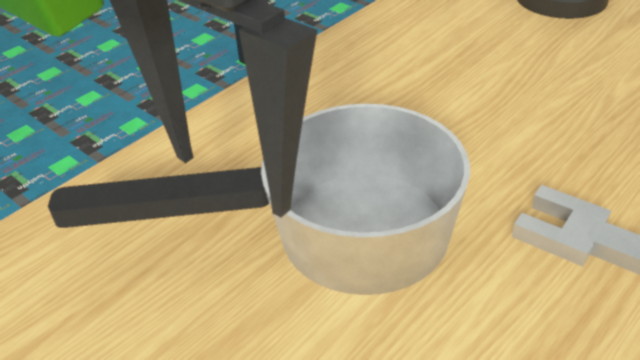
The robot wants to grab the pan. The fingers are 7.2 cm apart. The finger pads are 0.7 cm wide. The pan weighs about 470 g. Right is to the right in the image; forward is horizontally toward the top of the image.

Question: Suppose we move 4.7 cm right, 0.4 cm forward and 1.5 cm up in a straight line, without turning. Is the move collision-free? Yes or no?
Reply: Yes
